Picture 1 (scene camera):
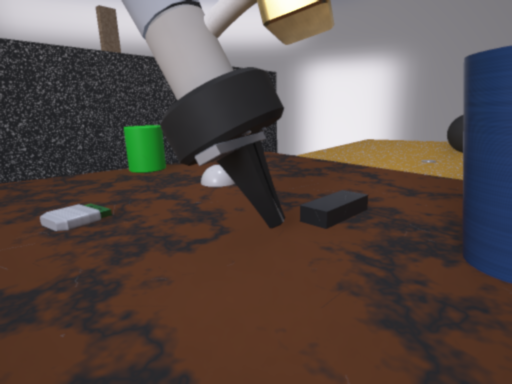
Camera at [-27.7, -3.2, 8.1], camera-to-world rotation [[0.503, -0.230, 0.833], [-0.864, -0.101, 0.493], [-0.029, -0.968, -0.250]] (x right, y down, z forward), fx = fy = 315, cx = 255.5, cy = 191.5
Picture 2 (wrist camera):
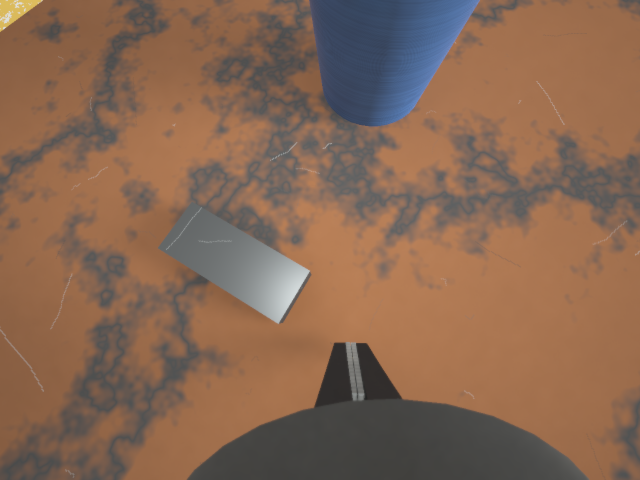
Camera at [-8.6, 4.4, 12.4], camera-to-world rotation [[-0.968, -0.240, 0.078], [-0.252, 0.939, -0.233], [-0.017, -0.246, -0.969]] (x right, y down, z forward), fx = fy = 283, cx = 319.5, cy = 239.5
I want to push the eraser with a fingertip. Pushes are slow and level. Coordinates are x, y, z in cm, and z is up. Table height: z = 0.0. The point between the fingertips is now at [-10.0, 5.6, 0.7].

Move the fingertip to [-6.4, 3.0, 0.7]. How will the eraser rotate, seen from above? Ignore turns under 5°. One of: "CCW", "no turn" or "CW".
CCW

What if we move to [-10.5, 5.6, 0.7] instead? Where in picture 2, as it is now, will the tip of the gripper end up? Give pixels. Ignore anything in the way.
[362, 355]
